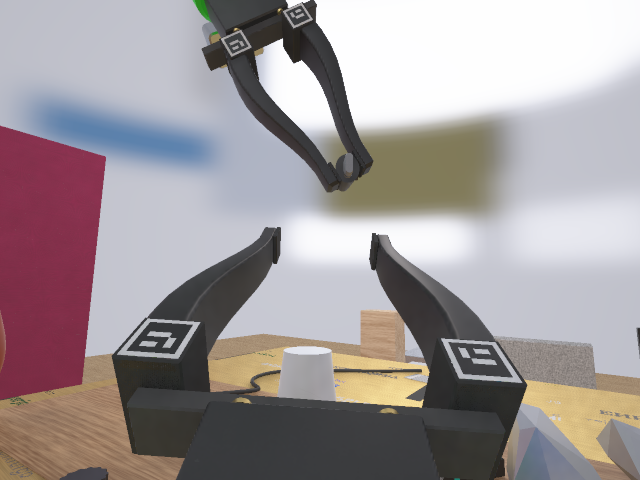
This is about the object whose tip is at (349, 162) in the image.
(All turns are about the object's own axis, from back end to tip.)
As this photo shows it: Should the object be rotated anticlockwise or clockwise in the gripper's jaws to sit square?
Anticlockwise
